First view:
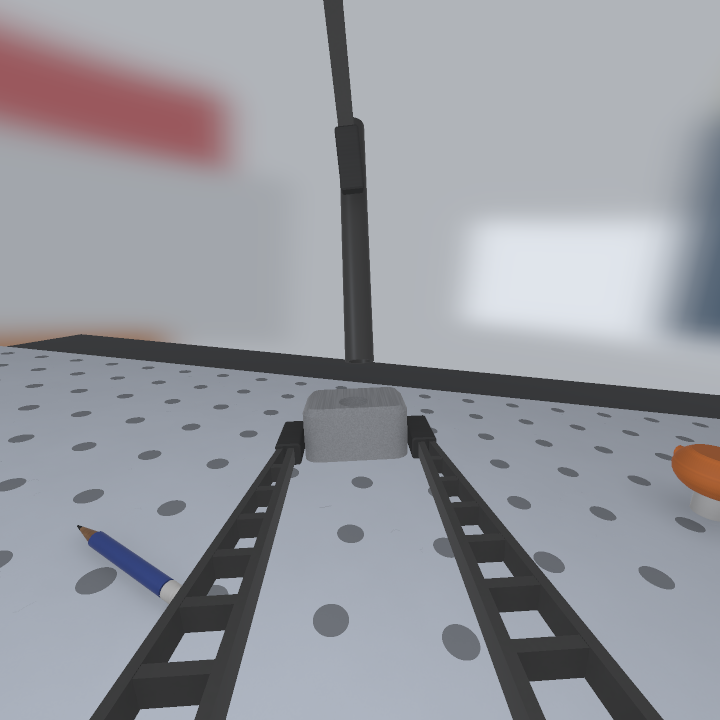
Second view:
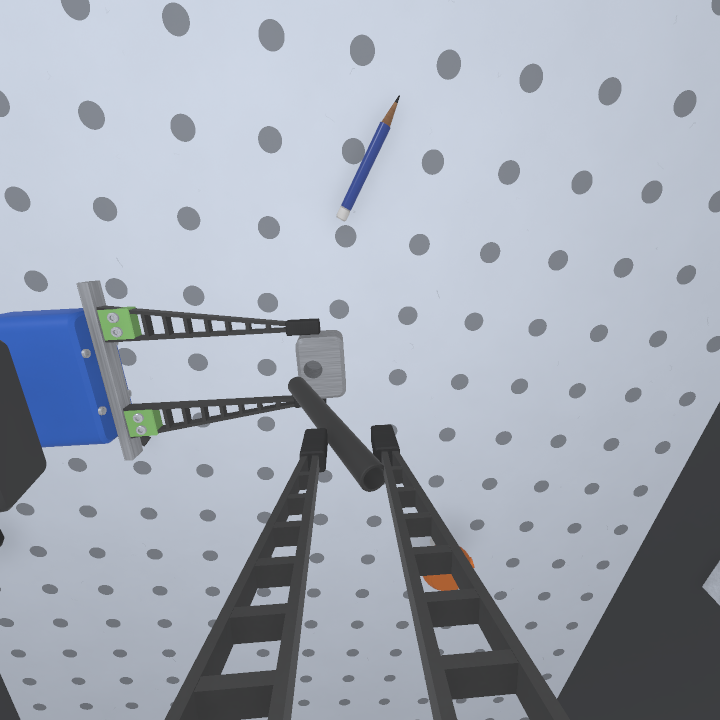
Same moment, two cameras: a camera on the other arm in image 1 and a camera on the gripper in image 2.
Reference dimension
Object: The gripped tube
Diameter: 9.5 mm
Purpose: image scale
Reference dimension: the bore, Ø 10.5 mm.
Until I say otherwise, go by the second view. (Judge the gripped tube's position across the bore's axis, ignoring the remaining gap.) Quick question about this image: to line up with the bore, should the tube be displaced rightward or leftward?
It should be displaced rightward.
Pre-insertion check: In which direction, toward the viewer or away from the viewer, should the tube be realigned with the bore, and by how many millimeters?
Toward the viewer, 4.9 mm
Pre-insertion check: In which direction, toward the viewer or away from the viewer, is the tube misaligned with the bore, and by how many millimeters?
Away from the viewer, 4.9 mm
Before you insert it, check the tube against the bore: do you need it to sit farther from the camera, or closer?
Closer
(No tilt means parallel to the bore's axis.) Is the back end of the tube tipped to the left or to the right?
right
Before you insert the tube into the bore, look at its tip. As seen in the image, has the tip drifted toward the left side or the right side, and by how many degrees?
The left side, 20.7 degrees
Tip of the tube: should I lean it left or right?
Right.
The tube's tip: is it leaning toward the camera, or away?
away
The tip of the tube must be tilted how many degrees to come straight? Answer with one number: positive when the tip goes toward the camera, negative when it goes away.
+7.1°
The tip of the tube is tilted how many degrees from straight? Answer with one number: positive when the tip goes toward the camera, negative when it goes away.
-7.1°
